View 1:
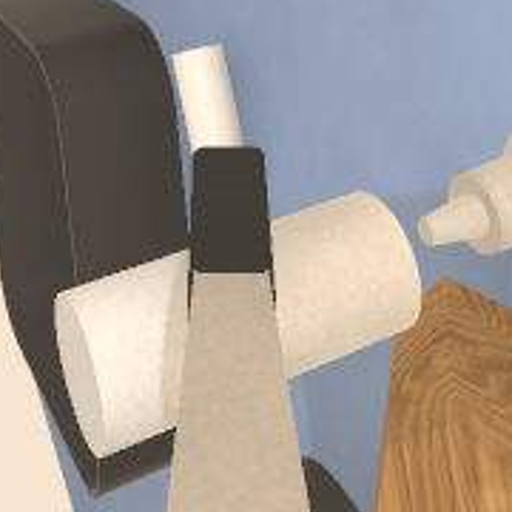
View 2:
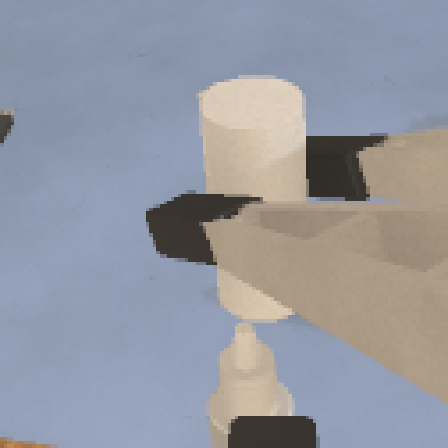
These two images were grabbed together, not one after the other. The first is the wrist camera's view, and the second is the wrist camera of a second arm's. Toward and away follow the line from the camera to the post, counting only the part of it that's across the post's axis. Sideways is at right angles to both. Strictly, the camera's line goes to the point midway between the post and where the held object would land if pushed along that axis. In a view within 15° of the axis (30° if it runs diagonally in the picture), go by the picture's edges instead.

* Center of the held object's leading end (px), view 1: [381, 258]
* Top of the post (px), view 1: [425, 232]
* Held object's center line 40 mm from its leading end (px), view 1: [94, 366]
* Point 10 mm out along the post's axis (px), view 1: [366, 254]
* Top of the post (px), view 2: [244, 327]
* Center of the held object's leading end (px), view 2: [264, 291]
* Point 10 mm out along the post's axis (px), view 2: [241, 289]
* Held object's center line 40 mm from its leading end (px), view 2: [252, 111]
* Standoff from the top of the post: 10.6 mm
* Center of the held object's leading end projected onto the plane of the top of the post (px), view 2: [266, 332]
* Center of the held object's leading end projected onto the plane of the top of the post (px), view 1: [445, 233]
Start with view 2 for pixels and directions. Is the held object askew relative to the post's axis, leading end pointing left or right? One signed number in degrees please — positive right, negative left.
0
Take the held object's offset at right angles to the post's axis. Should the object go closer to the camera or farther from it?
Farther
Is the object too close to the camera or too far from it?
Too close
